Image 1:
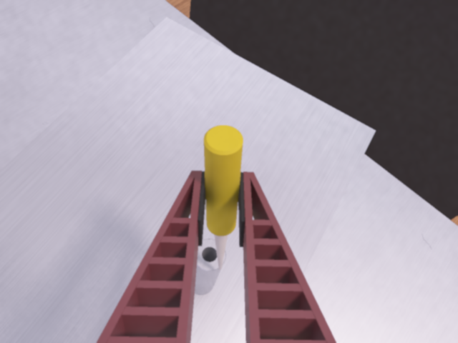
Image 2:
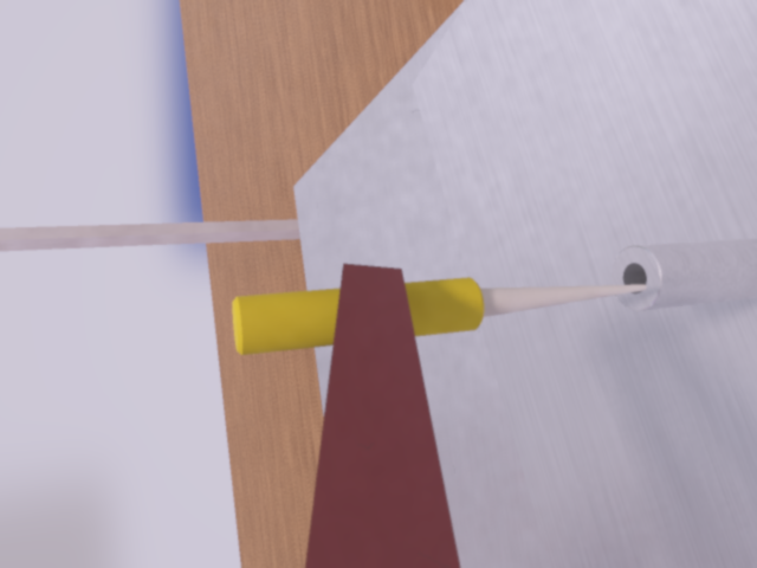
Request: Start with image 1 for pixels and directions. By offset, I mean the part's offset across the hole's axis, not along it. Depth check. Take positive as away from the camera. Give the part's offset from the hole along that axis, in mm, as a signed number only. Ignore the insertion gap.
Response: -8
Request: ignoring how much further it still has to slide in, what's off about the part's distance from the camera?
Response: it's too close
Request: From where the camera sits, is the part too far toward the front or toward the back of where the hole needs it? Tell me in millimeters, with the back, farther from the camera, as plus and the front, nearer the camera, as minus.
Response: -8 mm
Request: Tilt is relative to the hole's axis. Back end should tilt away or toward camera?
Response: toward
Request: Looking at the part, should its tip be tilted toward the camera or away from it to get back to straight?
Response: away
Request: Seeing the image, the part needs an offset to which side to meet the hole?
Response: The left
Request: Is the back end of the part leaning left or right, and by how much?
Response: Left, 8°
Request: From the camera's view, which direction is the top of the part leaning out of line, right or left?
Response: Left
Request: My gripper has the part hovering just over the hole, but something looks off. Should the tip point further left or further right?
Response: Further left.
